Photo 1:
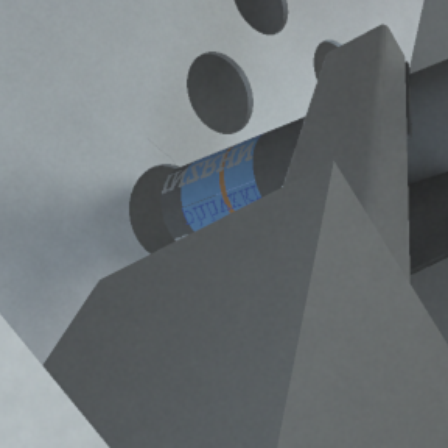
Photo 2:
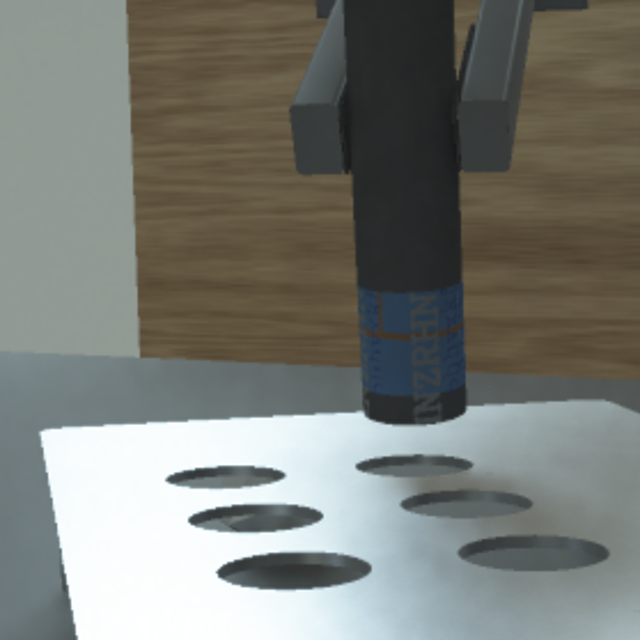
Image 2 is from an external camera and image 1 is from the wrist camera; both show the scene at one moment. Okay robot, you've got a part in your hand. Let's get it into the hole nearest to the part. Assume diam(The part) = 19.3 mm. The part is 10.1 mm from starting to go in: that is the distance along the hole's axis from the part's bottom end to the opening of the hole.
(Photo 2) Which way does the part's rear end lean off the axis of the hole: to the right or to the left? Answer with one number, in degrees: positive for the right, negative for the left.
-1

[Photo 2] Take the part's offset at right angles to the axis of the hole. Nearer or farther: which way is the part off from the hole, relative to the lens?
Farther

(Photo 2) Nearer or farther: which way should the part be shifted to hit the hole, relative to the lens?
Nearer

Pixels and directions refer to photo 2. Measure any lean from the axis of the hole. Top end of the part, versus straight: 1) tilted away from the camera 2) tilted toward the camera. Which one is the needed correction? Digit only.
1
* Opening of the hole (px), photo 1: (171, 211)
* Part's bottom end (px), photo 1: (194, 209)
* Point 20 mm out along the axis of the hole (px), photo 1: (231, 194)
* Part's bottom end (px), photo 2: (415, 409)
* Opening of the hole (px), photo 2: (414, 465)
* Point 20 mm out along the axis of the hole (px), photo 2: (412, 358)
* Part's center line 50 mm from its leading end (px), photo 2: (404, 141)
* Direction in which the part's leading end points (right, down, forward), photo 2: [0.05, 0.96, 0.27]
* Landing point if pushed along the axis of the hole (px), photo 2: (416, 463)
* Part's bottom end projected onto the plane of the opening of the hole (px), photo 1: (165, 217)
